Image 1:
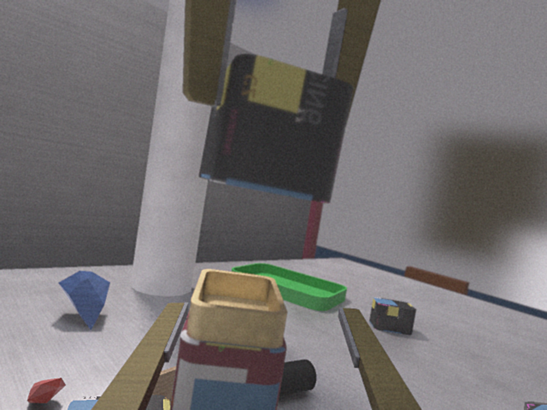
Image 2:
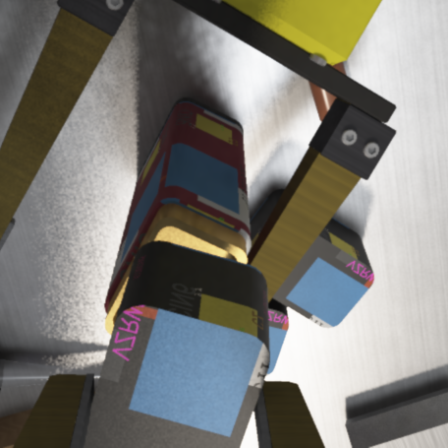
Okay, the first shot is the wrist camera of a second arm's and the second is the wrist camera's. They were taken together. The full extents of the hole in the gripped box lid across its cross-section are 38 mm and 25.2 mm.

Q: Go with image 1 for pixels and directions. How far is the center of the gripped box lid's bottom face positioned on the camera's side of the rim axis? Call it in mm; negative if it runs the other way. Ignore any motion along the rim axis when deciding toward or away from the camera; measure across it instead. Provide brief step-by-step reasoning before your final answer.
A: Image 1: leading end at (256, 188), rim at (239, 288)
Image 2: leading end at (181, 335), rim at (174, 293)
Let g be the gap along the axis, d the offset away from image 1's camera, and s the offset to the right in image 1
s ≈ 0.5 mm
In image 1 it looks 26.7 mm out along the axis: 0.96 g + 0.28 d = 26.7
In image 2 it looks 8.8 mm out along the axis: 0.5 g + 0.79 d - 0.35 s = 8.8
Solving: g = 30.0 mm, d = -7.7 mm
Final answer: 7.7
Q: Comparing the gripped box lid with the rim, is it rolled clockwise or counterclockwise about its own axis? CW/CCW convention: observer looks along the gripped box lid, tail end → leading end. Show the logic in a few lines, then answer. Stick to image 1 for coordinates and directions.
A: Across its leading end, its midline runs from (203, 178) to (304, 198)
Matched to the rim, that would run from (203, 178) to (307, 198)
So it's rolled about 11° counterclockwise
Final answer: Counterclockwise
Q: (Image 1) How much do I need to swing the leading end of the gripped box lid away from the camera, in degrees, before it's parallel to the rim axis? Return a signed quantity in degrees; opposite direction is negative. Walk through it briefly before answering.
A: If it were straight, the gripped box lid would be seen about 89° from end-on
It's seen about 89° from end-on
Its tail end leans 89 - 89 = 0°
Final answer: 0
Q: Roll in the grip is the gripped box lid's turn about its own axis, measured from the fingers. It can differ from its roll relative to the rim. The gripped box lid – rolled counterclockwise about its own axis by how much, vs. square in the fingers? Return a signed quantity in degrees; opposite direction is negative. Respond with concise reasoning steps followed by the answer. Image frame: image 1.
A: Across its leading end, its midline runs from (203, 178) to (304, 198)
Square in the fingers, that would run from (206, 179) to (299, 197)
So it's rolled about 13° clockwise
Final answer: -13
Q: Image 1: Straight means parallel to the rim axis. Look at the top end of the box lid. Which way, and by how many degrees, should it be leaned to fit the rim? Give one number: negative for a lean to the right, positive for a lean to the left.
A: +2°
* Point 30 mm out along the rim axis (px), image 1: (254, 188)
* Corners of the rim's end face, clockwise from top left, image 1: (202, 268), (273, 277), (289, 316), (189, 304)
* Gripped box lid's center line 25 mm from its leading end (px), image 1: (274, 97)
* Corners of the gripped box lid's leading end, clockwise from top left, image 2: (141, 233), (274, 270), (219, 430), (95, 395)
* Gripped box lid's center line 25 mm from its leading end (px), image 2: (170, 406)
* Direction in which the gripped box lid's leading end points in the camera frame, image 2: [0.07, -0.32, 0.94]
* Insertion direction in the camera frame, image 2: [0.04, -0.34, 0.94]
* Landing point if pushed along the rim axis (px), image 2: (187, 269)
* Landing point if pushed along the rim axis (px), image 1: (239, 296)
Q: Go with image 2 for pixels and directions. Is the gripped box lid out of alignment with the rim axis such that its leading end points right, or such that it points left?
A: Right
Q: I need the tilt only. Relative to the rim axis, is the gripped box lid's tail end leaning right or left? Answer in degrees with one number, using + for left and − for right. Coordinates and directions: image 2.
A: 2
